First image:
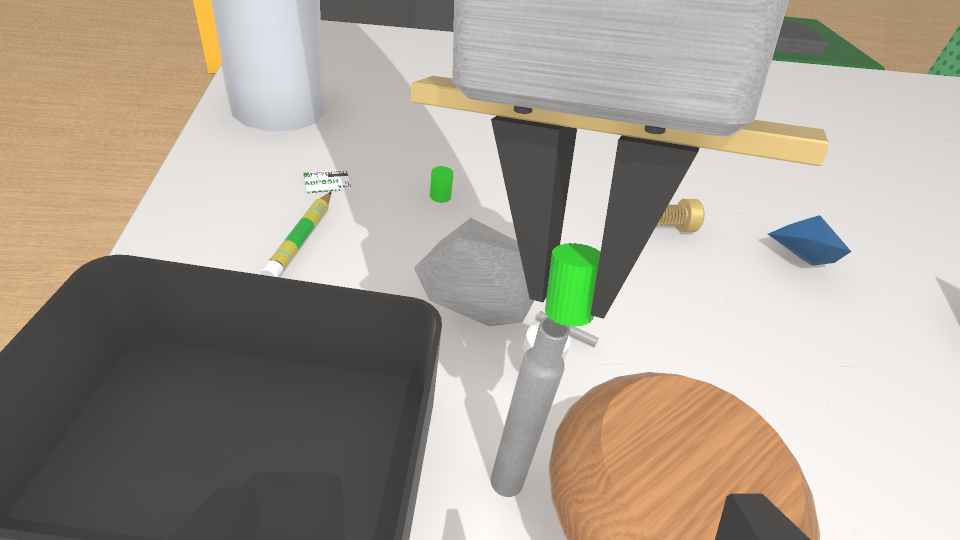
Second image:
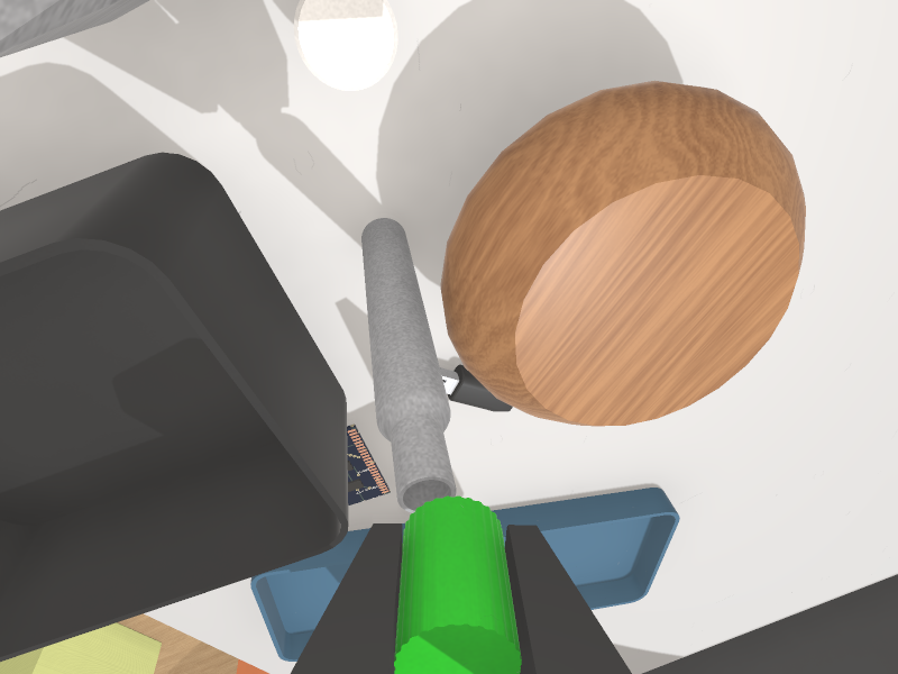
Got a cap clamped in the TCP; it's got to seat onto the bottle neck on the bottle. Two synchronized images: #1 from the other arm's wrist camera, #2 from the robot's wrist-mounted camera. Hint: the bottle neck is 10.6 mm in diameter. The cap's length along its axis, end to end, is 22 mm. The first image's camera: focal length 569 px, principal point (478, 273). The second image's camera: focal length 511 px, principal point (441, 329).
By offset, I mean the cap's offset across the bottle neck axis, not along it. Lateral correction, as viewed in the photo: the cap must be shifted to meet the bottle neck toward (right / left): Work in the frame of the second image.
Left
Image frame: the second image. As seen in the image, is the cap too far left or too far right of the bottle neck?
Too far right
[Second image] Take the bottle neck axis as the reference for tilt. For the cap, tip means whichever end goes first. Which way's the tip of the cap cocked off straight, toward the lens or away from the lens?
Away
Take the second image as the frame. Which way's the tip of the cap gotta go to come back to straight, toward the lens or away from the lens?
Toward
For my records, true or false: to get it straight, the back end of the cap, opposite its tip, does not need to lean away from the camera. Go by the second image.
False
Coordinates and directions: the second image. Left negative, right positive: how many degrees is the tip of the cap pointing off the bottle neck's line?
7°
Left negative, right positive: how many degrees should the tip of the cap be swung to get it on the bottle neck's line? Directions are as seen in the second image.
-7°
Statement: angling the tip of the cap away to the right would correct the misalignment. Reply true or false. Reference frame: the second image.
false
